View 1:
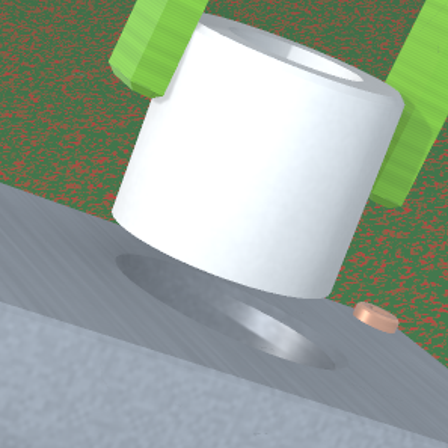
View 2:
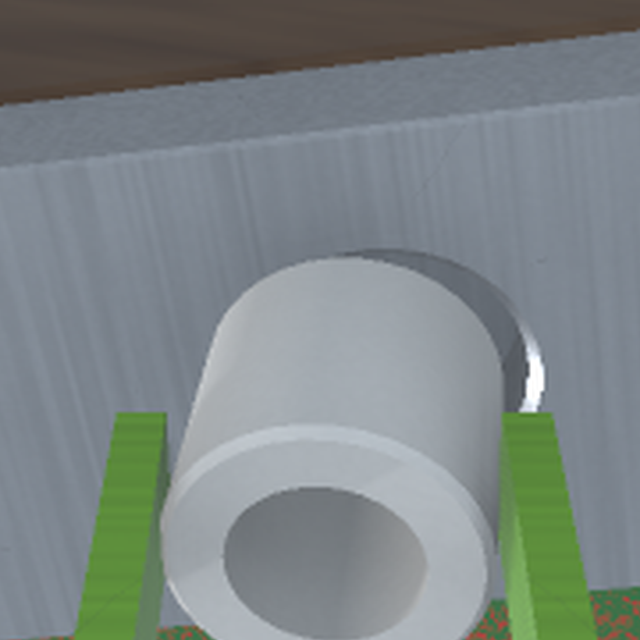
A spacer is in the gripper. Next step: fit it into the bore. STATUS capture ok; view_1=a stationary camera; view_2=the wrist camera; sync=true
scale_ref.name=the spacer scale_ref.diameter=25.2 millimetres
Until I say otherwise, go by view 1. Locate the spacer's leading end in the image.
(222, 250)

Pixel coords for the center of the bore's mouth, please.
(233, 310)

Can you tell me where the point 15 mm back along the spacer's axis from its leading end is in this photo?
(271, 120)

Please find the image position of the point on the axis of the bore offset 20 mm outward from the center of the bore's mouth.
(311, 141)

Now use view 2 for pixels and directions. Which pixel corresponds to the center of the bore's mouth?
(386, 381)

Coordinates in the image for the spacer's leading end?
(354, 382)

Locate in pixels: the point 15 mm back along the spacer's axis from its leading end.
(335, 499)

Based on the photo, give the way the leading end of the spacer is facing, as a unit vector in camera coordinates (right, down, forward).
[0.11, -0.51, 0.85]

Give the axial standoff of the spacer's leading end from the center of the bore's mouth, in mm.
5.1

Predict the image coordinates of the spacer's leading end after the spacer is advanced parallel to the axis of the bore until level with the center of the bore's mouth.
(355, 348)

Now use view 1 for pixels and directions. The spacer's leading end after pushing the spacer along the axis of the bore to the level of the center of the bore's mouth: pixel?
(202, 292)

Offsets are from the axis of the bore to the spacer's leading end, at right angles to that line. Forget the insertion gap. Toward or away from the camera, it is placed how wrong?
Too far away from the camera

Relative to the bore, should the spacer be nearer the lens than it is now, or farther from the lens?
Nearer

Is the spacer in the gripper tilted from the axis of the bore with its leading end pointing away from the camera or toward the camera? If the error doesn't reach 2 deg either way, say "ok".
away

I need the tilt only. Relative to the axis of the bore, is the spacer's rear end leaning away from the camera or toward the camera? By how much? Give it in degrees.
3 deg toward

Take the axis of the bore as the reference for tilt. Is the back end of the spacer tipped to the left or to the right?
left

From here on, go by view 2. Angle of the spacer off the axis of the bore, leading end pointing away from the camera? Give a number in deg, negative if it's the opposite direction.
-1
